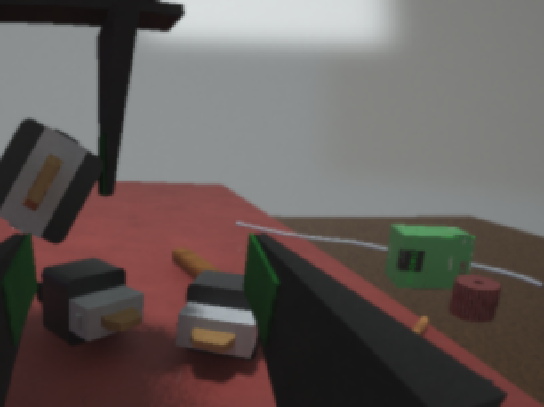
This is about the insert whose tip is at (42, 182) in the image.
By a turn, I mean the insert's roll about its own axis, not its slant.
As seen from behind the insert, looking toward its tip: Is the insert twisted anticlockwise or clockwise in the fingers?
anticlockwise

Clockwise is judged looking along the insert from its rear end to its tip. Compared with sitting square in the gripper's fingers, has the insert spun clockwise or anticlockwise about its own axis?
anticlockwise
